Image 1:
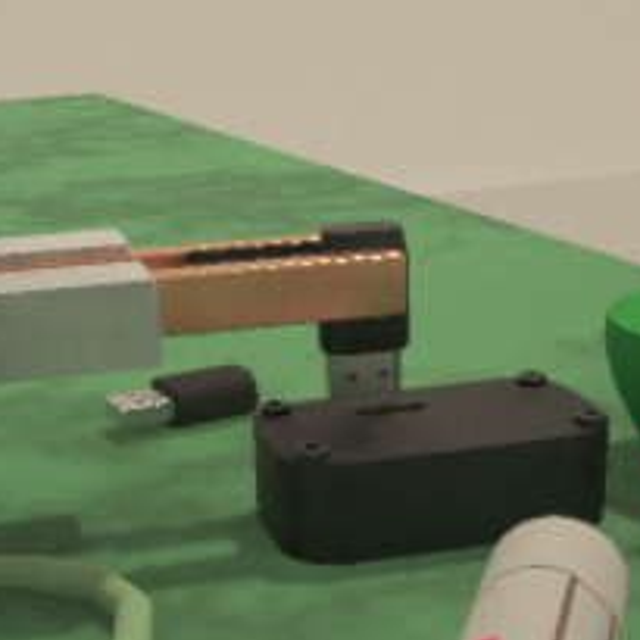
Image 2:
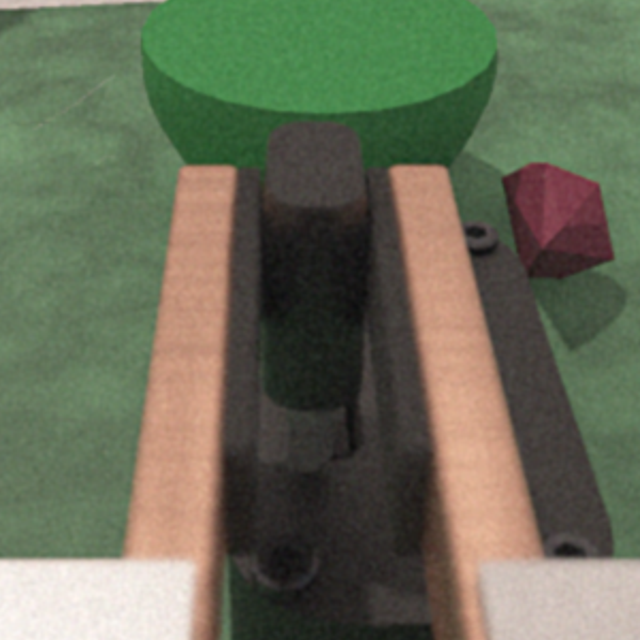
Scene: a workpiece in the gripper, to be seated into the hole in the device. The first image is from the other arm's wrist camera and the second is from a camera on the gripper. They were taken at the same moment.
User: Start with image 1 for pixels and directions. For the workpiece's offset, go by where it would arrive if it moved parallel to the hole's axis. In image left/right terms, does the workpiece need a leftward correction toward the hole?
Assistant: No
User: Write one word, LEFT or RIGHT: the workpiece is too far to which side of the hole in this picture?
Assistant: LEFT
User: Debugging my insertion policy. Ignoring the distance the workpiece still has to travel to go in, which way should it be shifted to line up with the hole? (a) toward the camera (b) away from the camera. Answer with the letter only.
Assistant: a
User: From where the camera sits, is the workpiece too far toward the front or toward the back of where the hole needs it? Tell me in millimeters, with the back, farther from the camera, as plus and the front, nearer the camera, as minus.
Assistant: +2.0 mm
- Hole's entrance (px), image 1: (391, 409)
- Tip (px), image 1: (364, 394)
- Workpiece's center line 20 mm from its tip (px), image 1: (362, 289)
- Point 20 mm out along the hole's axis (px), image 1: (390, 304)
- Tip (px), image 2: (309, 421)
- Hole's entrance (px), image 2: (338, 410)
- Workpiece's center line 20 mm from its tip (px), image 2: (312, 266)
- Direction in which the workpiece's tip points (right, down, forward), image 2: [0.00, 0.83, 0.56]
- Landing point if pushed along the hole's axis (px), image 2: (308, 439)
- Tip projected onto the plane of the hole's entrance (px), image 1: (364, 407)
